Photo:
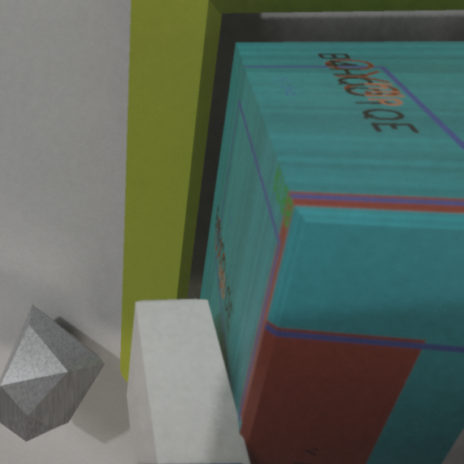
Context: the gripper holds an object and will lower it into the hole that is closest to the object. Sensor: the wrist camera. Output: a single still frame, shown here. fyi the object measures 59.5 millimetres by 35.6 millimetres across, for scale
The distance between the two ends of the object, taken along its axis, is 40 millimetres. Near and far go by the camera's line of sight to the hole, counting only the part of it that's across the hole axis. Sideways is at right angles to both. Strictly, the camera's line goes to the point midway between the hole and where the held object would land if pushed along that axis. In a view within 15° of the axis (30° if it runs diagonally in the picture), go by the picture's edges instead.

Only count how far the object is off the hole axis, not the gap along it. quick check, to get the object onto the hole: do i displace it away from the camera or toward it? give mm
toward the camera, 0.7 mm
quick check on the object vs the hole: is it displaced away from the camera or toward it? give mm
away from the camera, 0.7 mm
